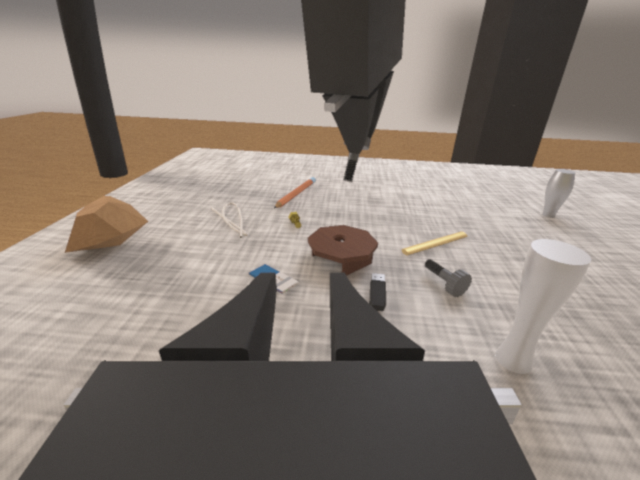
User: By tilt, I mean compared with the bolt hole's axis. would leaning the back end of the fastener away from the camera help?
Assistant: no
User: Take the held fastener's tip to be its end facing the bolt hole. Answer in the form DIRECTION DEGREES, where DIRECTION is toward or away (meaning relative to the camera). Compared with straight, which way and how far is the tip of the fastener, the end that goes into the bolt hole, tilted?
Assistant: toward 25
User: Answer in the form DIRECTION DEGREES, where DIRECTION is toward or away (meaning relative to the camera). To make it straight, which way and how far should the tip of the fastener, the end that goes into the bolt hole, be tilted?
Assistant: away 25
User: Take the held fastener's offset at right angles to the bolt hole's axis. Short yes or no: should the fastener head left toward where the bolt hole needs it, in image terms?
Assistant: Yes
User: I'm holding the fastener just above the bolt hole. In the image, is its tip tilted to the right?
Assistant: No
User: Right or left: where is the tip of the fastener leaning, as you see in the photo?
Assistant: left
